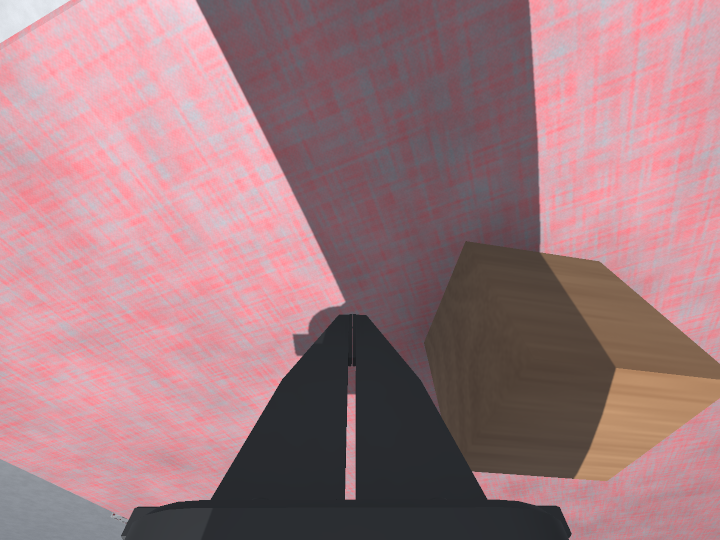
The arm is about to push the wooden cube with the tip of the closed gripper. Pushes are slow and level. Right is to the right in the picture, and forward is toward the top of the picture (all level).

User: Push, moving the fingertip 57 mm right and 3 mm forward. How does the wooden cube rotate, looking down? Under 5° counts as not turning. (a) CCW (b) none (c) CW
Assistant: c
